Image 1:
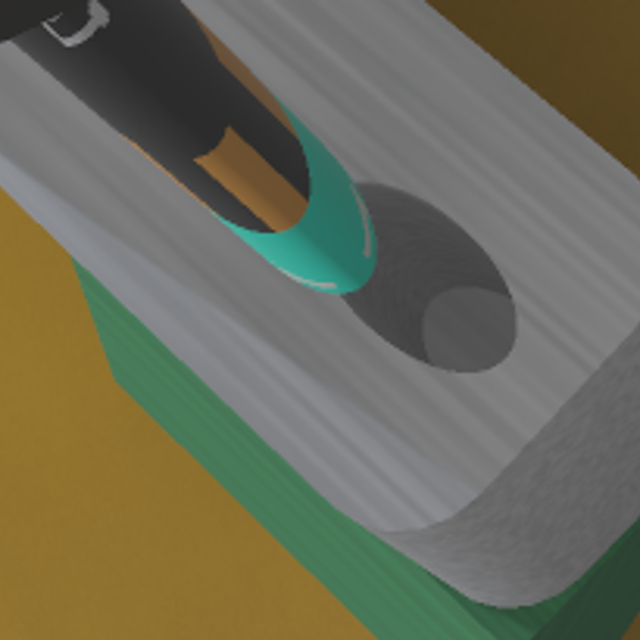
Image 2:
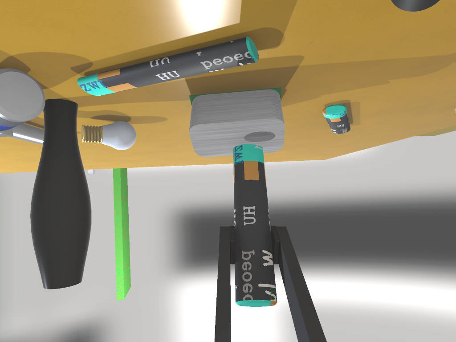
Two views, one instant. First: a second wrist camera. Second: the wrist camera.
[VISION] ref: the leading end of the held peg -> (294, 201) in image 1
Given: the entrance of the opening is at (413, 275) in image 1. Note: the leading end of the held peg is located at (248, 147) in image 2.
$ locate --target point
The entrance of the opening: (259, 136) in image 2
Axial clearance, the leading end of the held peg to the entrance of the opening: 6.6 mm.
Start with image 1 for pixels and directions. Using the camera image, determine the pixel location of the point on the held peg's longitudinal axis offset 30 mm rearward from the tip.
(112, 32)

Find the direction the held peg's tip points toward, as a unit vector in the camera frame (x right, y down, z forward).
[0.46, 0.10, 0.88]

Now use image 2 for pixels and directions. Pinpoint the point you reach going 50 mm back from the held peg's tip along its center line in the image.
(251, 220)

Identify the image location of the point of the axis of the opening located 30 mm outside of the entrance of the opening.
(263, 176)

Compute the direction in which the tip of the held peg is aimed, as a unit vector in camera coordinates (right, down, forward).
[0.00, -0.79, 0.61]

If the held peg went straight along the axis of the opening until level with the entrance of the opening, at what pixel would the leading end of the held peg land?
(247, 139)

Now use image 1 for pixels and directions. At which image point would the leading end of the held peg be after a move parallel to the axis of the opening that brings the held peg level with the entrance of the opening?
(327, 232)

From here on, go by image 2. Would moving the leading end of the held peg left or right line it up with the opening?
right

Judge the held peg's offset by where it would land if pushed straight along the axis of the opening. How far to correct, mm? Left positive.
-7.5 mm

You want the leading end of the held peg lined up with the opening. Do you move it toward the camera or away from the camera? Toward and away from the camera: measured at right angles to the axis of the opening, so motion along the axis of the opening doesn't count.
toward

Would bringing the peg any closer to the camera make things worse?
No

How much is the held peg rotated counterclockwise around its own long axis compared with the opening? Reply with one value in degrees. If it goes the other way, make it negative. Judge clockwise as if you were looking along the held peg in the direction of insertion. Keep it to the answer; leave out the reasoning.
-6

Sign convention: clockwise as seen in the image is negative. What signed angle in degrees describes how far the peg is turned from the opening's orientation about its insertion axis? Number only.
-6
